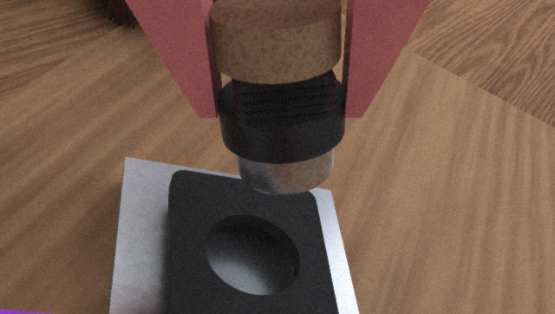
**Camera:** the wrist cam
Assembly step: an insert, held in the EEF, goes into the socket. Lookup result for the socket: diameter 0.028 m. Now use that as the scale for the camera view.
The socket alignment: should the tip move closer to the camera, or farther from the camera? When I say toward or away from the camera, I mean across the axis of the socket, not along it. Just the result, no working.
closer
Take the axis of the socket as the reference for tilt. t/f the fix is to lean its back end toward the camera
true
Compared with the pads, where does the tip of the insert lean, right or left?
right
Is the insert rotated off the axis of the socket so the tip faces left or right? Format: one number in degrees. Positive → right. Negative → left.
24
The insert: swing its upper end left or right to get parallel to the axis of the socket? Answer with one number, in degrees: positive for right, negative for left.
24
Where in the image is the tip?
(286, 167)
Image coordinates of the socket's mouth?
(253, 252)
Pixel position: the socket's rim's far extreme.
(268, 220)
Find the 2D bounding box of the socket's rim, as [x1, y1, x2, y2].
[205, 214, 300, 294]
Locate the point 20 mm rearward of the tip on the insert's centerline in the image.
(281, 98)
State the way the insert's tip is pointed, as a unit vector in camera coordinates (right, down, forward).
[0.05, 0.79, 0.61]
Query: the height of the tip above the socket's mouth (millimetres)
26.2
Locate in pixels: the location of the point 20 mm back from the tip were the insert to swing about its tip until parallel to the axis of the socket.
(314, 109)
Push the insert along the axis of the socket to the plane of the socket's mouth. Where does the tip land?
(256, 230)
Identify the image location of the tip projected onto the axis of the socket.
(284, 190)
